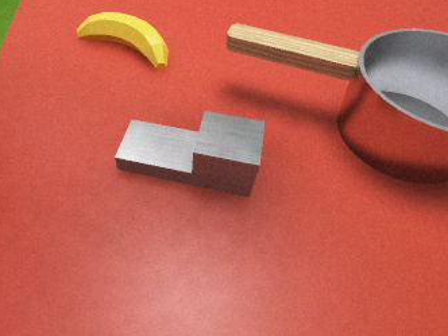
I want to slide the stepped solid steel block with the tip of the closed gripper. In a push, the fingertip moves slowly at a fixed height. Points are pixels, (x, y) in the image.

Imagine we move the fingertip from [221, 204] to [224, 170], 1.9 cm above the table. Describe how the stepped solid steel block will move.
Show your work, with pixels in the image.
In the image, it goes mostly up.
The center of mass is at [202, 152].
The push's line passes right of the center of mass.
Pushing up, right of the center of mass, turns it counterclockwise.
Answer: It slides, and turns counterclockwise by about 10° (seen from above).
